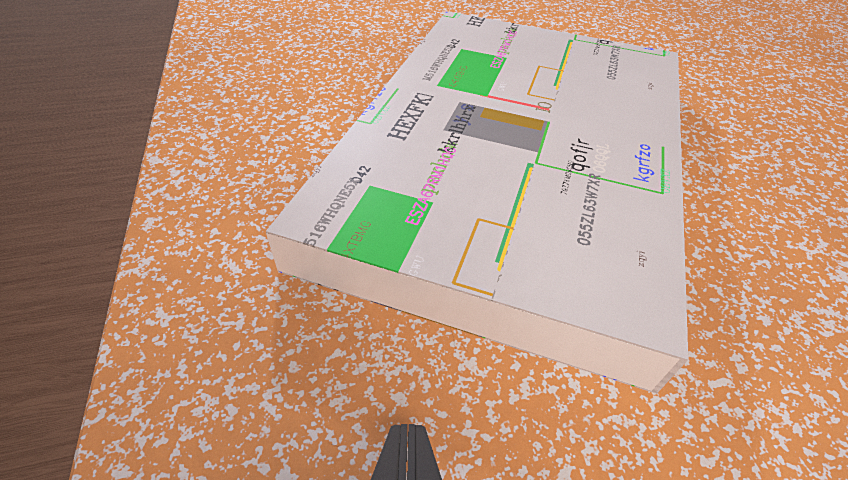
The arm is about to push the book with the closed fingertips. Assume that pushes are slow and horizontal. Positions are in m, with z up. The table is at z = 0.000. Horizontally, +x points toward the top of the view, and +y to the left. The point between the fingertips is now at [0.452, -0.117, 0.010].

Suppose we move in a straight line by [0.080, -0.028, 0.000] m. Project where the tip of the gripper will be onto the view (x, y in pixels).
[479, 237]

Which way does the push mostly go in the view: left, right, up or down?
up

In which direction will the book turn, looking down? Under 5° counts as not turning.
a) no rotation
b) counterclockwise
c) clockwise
a
